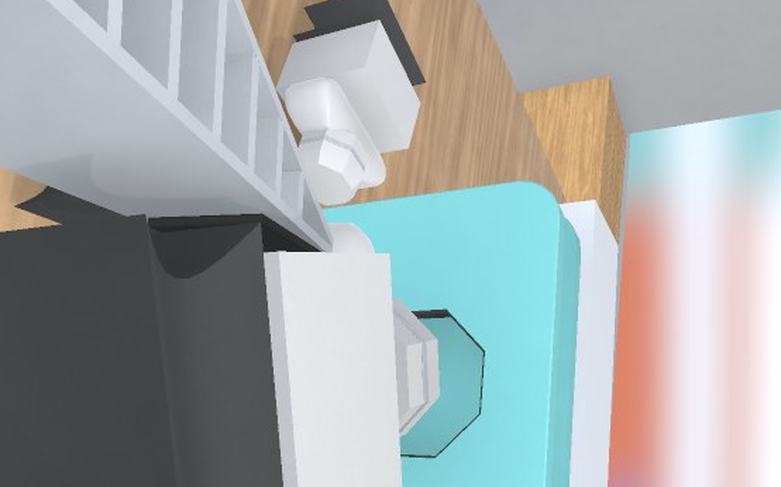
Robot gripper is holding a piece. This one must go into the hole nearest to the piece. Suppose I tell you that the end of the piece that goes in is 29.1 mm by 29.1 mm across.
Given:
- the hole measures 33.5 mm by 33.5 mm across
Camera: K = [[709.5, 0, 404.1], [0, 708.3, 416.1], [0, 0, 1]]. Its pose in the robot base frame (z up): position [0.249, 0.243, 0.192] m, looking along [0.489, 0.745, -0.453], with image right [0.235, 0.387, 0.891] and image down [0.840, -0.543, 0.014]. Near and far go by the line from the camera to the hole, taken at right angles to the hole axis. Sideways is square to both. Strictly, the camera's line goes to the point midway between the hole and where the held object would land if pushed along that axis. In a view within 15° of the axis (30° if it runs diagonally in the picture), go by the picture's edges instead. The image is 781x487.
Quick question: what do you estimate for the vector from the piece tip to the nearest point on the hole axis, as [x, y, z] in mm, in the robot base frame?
[1.9, -1.6, 1.6]

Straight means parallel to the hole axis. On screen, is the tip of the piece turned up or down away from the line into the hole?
up

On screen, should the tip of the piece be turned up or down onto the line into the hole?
down

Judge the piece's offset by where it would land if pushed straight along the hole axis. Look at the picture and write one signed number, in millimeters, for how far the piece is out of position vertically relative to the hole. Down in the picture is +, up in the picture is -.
-2 mm

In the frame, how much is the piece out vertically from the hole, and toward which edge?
2 mm, toward the top edge

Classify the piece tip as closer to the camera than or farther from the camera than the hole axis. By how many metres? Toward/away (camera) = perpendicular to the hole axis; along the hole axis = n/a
Farther, 0.002 m

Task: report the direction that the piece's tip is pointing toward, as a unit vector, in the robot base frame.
[0.37, 0.93, 0.02]

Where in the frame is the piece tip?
x=389, y=364

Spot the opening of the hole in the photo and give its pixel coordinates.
x=412, y=382

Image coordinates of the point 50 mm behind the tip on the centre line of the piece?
x=240, y=403

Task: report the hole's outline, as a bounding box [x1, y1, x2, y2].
[349, 312, 481, 455]

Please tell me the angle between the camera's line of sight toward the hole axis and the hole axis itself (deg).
28°

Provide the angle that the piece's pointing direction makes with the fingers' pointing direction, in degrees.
18°

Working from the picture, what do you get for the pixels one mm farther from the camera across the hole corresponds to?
3.8

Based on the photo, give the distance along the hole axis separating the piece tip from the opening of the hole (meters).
0.009 m

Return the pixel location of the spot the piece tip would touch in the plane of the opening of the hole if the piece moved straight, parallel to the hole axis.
x=407, y=372
